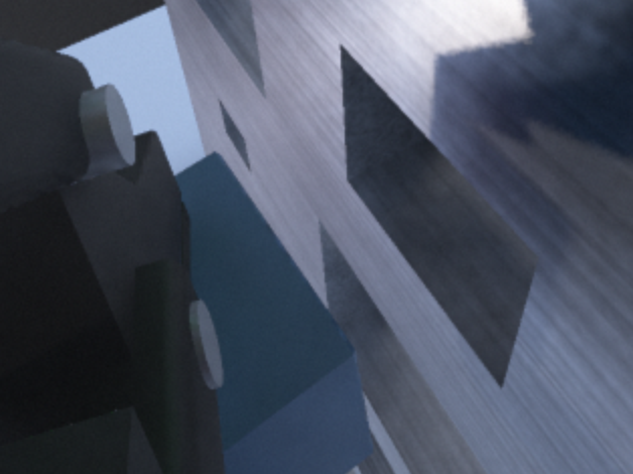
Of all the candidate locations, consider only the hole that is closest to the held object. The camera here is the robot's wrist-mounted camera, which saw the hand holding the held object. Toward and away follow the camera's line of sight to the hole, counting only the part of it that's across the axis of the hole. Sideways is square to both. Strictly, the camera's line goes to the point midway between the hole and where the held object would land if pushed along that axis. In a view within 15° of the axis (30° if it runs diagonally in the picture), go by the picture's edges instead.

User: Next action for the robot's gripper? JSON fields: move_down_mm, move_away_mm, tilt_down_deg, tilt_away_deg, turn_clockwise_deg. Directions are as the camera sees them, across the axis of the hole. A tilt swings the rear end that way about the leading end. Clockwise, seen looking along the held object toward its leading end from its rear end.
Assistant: {"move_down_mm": -1.1, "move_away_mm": -2.4, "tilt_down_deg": -5, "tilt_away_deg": -1, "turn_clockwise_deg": 2}
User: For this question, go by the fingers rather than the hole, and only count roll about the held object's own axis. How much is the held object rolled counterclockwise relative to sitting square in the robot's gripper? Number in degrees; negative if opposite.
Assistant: -24
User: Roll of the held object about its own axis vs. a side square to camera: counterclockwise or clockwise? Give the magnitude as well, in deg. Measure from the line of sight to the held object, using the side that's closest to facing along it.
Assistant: counterclockwise, 24 degrees
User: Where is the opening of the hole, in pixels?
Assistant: (417, 209)
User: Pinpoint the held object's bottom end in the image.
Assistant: (293, 293)
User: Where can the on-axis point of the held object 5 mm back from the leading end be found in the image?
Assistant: (252, 322)
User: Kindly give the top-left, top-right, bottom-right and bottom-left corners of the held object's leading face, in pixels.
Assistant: (220, 154), (354, 348), (372, 444), (254, 258)
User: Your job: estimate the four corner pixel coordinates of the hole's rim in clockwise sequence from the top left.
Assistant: (339, 42), (538, 257), (501, 389), (347, 180)
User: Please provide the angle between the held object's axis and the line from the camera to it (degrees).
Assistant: 82 degrees
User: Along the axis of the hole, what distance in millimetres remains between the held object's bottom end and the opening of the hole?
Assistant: 15 mm
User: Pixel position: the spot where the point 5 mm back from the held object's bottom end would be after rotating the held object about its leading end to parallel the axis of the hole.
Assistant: (250, 318)
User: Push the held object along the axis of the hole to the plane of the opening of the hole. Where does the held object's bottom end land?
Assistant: (417, 223)
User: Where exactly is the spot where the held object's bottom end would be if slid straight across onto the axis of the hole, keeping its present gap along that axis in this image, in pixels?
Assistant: (291, 280)
